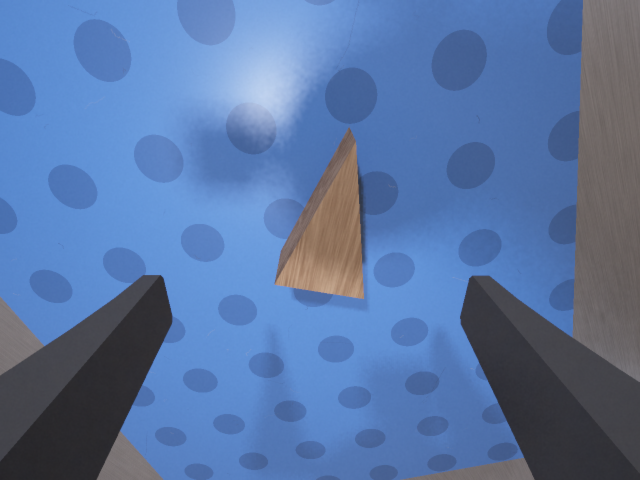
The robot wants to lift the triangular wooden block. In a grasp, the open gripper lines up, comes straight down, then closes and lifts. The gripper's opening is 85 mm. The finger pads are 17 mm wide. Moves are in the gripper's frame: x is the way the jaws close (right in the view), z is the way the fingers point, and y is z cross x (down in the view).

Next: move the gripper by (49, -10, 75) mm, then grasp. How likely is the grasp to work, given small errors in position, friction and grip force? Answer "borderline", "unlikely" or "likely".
unlikely

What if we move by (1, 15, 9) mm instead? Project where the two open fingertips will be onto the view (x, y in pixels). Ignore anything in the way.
(189, 317) and (447, 317)

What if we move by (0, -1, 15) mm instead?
(185, 266) and (448, 267)

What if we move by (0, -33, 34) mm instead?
(188, 152) and (445, 154)

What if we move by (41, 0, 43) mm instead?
(313, 231) and (526, 232)
